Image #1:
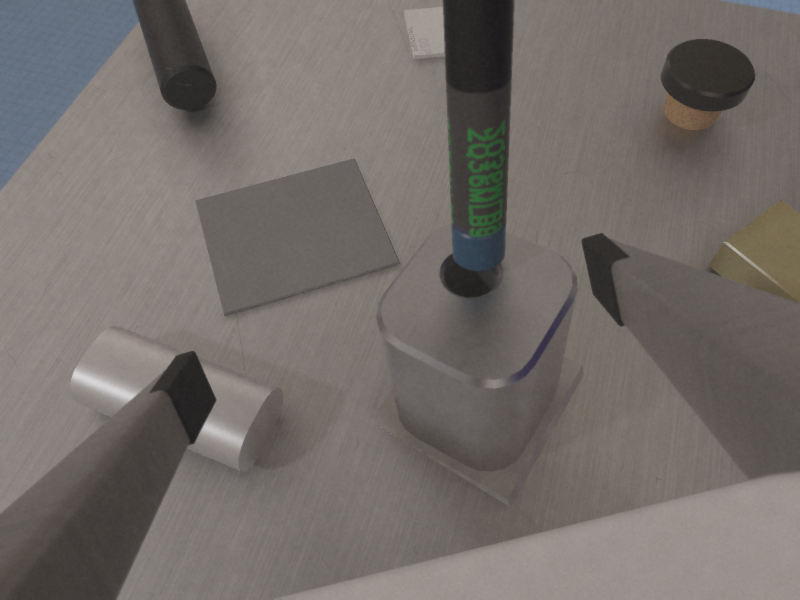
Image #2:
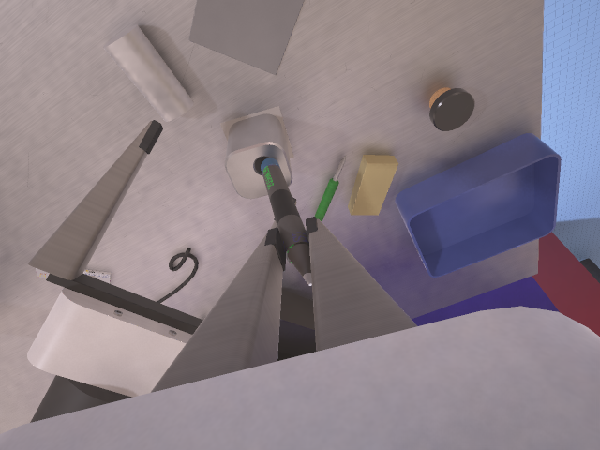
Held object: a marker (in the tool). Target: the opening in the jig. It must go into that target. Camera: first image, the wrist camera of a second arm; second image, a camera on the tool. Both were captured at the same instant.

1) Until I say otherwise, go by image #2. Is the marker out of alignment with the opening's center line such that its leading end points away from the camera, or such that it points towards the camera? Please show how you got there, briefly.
If it were straight, the marker would be seen about 29° from end-on
It's seen about 24° from end-on
Its tail end leans 29 - 24 = 5° towards the camera, so its leading end points away from the camera
=> away
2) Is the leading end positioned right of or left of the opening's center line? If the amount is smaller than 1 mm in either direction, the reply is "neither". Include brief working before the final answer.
Leading end at (269, 166), opening at (264, 165)
Gap along the axis ≈ 2.6 mm
Pushed straight in, it lands at (269, 164)
Its miss has a component of 5.3 px right
Scale that way ≈ 1.41 px/mm
Offset = 5.3 / 1.41 = 3.8 mm
=> right
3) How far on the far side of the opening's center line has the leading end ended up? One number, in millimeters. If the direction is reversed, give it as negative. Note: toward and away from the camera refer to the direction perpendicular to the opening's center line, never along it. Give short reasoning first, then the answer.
Image #2: leading end at (269, 166), opening at (264, 165)
Image #1: leading end at (478, 255), opening at (471, 272)
Let g be the gap along the axis, d the offset away from image #2's camera, and s the offset to the right in image #2
s ≈ 3.8 mm
In image #2 it looks 0.4 mm out along the axis: 0.49 g + 0.87 d - 0.01 s = 0.4
In image #1 it looks 4.2 mm out along the axis: 0.6 g - 0.56 d + 0.57 s = 4.2
Solving: g = 2.5 mm, d = -0.9 mm
=> -0.9
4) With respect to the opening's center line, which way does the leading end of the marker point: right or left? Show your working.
Leading end at (269, 166)
50 mm back along its center line: (281, 200)
If it were straight, that would be at (272, 208)
The difference has a component of 8.9 px right
At about 1.71 px/mm, that's 8.9 / 1.71 = 5.2 mm
Its tail end leans asin(5.2 / 50) = 6° that way, so its leading end points left
=> left
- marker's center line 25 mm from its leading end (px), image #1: (478, 174)
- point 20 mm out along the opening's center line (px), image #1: (470, 219)
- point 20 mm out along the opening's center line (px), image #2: (265, 180)
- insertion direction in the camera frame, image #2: [-0.11, -0.63, 0.77]
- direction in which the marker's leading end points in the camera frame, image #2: [-0.21, -0.54, 0.81]
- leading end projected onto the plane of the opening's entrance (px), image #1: (478, 261)
